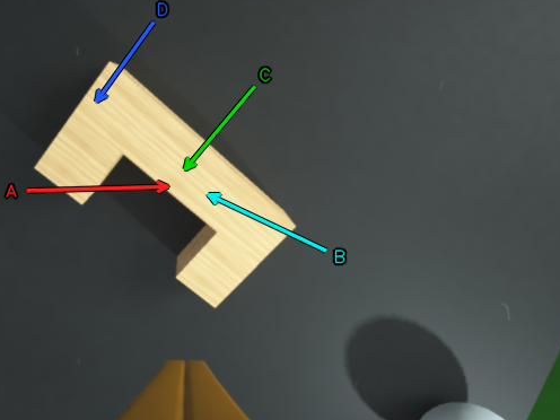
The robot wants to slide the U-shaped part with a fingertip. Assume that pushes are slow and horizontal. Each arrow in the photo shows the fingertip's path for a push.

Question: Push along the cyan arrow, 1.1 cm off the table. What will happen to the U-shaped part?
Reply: It slides along with almost no turn.
